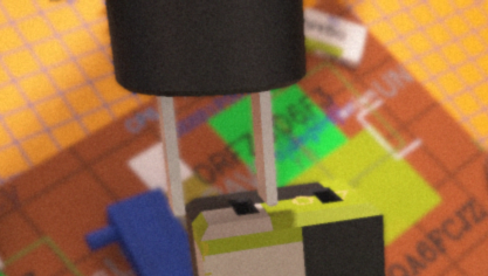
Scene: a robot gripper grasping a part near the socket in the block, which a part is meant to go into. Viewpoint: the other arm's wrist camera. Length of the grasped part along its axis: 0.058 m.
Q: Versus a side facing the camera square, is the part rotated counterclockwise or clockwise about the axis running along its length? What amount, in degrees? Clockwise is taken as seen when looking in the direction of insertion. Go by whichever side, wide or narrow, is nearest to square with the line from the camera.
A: 8 degrees counterclockwise
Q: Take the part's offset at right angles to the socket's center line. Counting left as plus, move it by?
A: -8.9 mm
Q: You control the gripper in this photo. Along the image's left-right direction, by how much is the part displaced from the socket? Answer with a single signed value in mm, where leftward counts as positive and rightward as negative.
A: +8.9 mm
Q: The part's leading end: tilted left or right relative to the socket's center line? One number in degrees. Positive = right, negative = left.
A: -1
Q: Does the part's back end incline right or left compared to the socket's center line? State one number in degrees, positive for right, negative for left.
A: 1
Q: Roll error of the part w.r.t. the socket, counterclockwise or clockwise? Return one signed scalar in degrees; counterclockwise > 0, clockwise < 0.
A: 0
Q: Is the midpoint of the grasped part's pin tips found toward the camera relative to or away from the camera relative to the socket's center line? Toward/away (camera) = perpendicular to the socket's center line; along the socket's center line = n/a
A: toward
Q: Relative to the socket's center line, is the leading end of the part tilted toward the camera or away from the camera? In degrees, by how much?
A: 1 degree toward
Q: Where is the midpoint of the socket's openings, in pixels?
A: (285, 200)
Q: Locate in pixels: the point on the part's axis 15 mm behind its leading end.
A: (213, 98)
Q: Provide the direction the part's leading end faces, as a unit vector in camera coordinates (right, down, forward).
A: [0.02, 0.93, 0.37]
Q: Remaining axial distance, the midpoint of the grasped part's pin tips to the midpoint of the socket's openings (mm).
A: 2.0 mm
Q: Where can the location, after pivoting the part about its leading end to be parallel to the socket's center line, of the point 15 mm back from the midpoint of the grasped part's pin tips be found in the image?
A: (211, 98)
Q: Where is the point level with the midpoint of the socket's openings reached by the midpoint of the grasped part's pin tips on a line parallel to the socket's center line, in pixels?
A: (224, 219)
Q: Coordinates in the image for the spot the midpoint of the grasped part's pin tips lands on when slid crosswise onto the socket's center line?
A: (284, 187)
